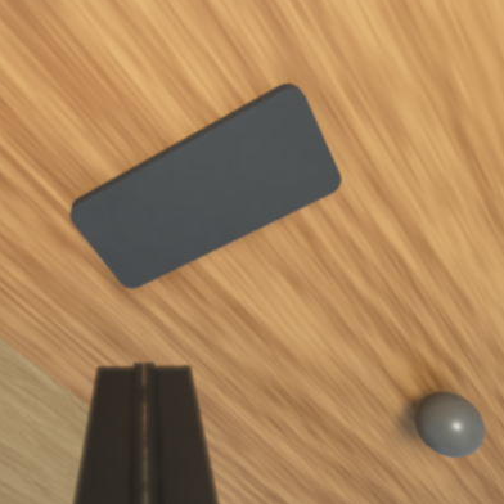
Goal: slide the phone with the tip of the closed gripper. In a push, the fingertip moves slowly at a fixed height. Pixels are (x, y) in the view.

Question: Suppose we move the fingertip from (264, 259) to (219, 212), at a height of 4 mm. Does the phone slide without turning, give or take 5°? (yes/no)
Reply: yes
